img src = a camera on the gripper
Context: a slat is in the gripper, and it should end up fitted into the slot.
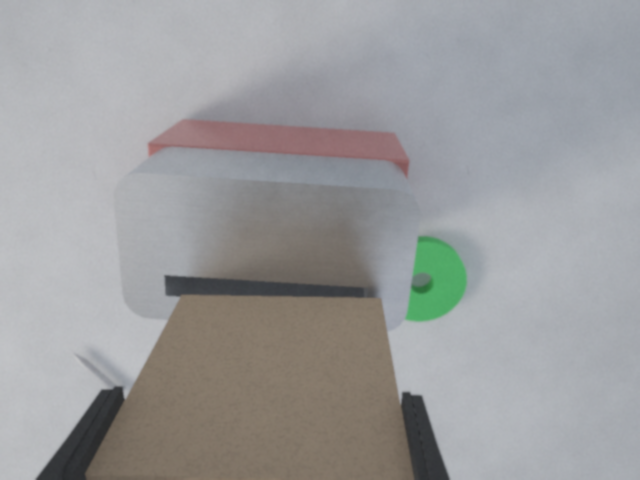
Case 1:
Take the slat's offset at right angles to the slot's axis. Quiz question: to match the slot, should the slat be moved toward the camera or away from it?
Toward it
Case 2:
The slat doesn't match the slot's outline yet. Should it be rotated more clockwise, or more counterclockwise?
It should be rotated more clockwise.
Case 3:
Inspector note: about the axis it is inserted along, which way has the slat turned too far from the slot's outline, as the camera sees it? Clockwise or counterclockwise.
counterclockwise
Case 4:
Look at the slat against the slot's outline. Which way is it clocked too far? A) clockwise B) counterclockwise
B
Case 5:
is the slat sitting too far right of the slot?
yes
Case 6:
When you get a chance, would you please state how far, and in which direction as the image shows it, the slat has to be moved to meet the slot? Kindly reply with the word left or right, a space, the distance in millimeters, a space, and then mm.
left 5.6 mm
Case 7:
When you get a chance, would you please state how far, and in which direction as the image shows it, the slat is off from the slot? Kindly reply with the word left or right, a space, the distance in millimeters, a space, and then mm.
right 5.6 mm
